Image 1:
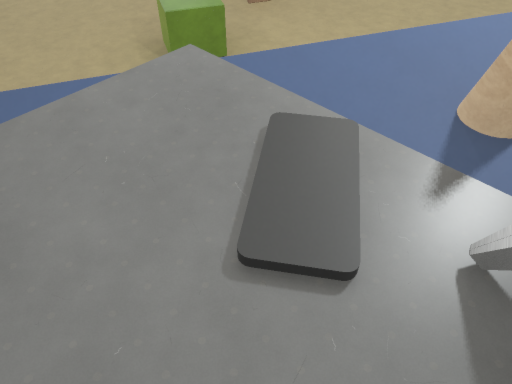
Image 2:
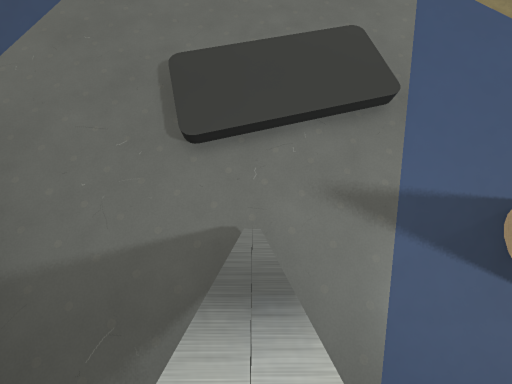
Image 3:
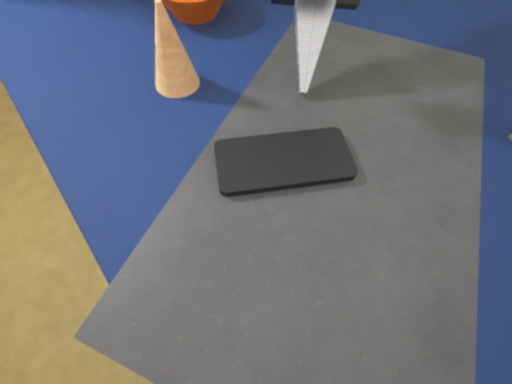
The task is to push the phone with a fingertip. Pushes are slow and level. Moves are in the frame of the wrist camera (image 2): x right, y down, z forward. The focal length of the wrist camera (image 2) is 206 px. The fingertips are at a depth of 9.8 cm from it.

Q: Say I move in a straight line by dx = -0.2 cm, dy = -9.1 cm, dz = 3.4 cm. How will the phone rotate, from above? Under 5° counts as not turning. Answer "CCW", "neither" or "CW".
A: CW

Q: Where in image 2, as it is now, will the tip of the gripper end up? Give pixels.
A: (250, 83)
